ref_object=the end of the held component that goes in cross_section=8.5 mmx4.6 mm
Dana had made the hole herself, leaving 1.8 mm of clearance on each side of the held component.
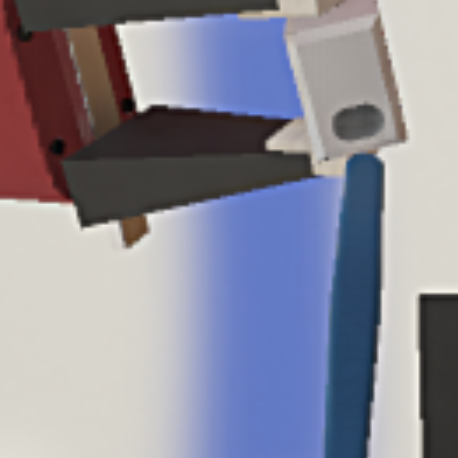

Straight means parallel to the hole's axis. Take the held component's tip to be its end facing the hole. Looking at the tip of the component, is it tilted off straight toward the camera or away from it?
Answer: Toward

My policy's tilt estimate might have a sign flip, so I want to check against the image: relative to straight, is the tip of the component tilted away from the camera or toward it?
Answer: The tip is tilted toward the camera.

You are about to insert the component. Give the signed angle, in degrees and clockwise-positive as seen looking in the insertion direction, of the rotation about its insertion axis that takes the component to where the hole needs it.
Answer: -16°

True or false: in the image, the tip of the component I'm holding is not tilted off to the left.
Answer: True

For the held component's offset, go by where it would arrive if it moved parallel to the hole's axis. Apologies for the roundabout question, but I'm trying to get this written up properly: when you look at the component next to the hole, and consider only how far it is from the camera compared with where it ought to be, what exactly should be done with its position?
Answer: Move it closer to the camera

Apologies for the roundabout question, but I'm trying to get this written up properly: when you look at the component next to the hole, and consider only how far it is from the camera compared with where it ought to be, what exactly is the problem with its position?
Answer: It's too far from the camera

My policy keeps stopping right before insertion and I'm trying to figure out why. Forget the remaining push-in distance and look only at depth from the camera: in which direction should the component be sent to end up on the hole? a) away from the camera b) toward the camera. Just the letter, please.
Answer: b
